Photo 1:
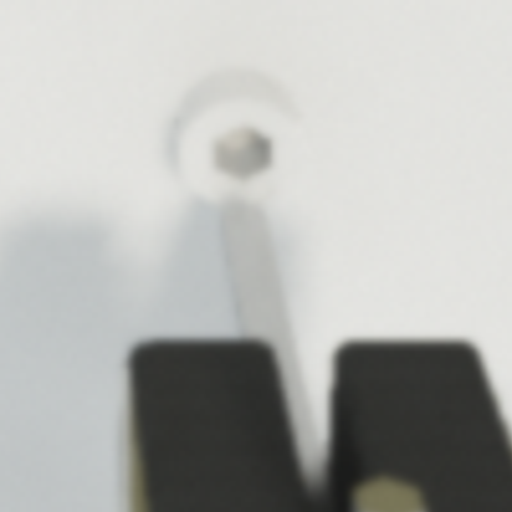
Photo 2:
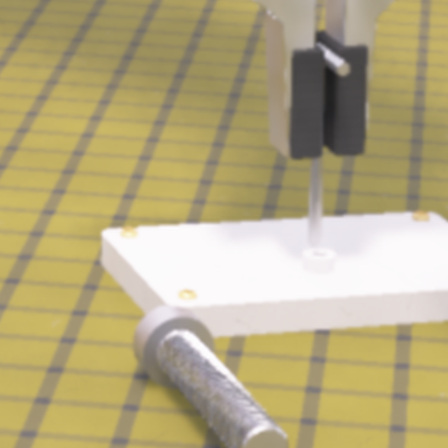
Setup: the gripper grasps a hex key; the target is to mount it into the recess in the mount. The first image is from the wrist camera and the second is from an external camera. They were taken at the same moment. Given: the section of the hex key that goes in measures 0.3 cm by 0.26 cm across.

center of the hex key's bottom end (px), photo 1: (241, 218)
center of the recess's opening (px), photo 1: (242, 154)
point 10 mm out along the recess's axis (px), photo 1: (256, 254)
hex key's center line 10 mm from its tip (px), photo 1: (264, 319)
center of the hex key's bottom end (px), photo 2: (314, 243)
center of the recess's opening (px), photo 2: (319, 253)
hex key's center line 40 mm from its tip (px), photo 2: (318, 74)
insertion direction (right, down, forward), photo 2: [-0.05, 0.97, 0.23]
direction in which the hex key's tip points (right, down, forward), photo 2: [-0.02, 0.97, 0.25]
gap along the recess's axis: 1.2 mm
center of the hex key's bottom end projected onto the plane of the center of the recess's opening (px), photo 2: (314, 248)
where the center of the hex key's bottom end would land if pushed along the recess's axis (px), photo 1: (239, 206)
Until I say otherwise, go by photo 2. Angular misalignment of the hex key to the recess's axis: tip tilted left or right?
right
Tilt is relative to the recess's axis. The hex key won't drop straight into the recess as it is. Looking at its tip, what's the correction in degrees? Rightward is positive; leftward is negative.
-2°
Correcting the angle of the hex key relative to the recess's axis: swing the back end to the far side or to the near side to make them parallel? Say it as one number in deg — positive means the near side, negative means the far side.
-1
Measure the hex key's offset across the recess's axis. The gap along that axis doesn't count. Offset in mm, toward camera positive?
-3.3 mm
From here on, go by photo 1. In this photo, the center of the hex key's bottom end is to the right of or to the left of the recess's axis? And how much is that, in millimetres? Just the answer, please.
left, 0.6 mm
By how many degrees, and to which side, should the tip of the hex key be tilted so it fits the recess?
2° to the right
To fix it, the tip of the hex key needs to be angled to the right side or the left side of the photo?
It needs to be angled to the right side.
